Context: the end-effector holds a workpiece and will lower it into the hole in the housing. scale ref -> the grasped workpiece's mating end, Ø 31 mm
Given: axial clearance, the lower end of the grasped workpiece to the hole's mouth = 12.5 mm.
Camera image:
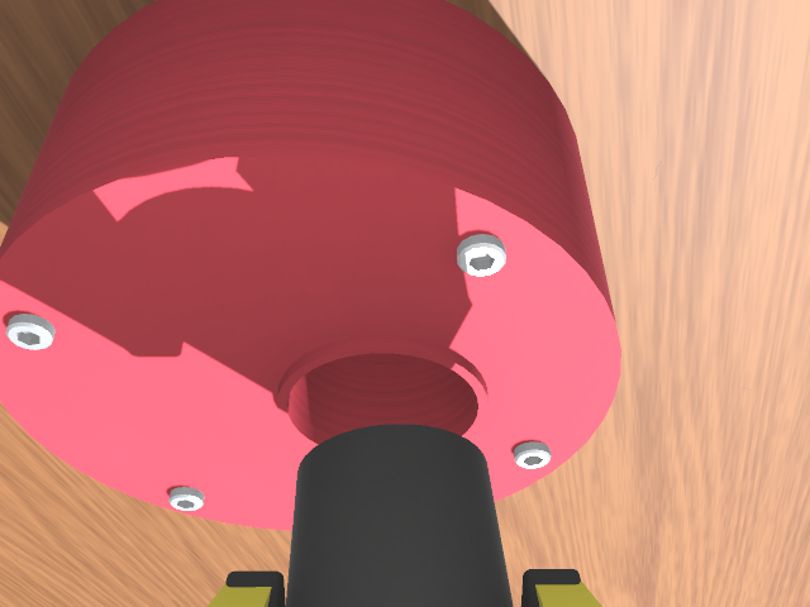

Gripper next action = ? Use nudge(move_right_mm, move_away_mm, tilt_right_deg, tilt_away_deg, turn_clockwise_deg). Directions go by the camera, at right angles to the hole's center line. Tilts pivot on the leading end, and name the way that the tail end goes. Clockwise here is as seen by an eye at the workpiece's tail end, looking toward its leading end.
nudge(-1.6, 1.1, -3, 0, 0)
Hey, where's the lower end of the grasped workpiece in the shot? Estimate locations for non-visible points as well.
[392, 475]
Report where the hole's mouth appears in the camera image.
[382, 410]
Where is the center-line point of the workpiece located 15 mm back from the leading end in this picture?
[397, 569]
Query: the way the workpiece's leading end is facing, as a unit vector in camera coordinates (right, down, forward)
[-0.05, -0.76, 0.65]
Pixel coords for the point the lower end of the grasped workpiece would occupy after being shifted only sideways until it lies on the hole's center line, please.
[382, 478]
